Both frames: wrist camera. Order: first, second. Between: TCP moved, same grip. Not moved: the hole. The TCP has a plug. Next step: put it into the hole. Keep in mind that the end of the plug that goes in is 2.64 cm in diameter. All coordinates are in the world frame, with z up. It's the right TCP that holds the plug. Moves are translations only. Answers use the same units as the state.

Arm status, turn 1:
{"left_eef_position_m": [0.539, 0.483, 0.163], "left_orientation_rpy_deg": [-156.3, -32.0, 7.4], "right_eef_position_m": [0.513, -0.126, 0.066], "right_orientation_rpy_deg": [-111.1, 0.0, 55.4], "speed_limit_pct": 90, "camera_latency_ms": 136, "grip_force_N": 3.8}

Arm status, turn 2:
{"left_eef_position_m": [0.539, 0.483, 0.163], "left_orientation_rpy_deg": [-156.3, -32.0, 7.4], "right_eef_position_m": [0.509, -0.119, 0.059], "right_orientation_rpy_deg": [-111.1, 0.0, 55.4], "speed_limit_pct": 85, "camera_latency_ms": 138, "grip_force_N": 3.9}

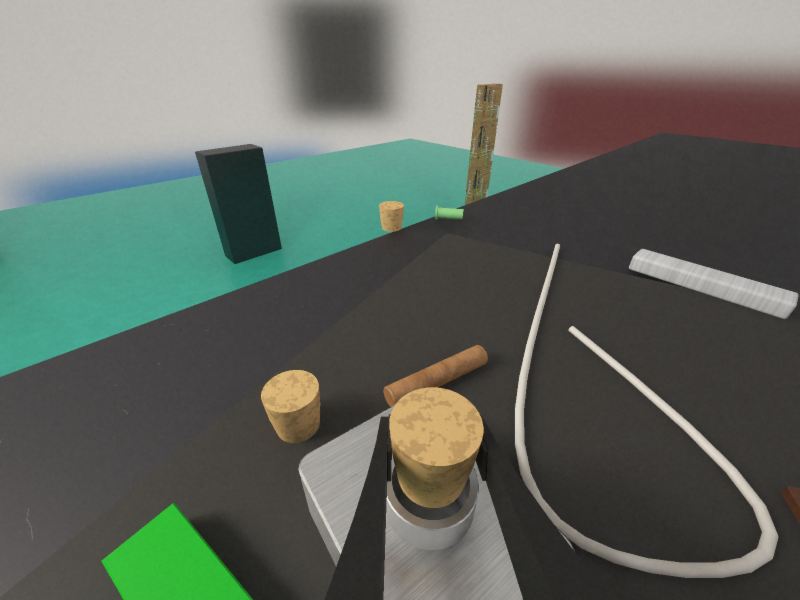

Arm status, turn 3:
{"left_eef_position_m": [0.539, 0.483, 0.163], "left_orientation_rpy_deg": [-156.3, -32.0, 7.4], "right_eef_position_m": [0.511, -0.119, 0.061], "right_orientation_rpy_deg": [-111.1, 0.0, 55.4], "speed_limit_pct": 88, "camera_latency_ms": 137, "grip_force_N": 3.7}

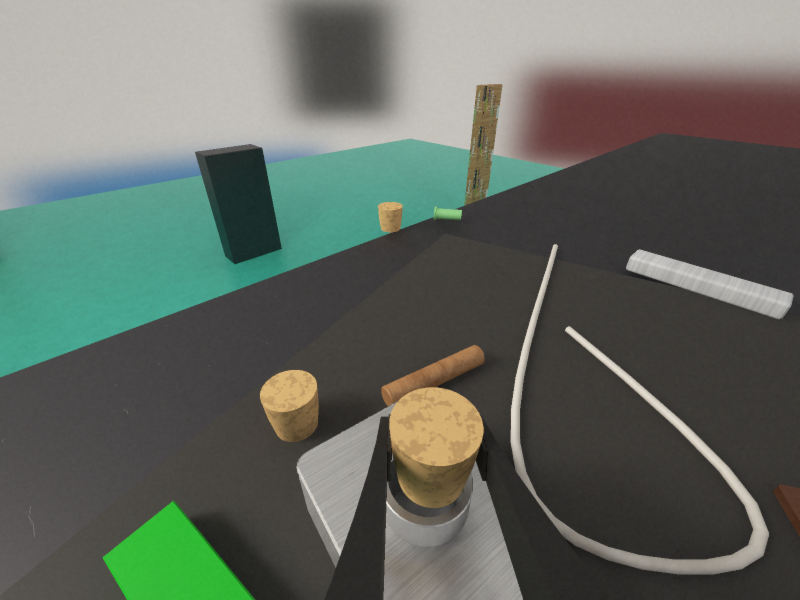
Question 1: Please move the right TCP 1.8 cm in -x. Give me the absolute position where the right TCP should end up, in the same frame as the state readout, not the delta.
[0.493, -0.119, 0.061]

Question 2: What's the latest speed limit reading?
88%
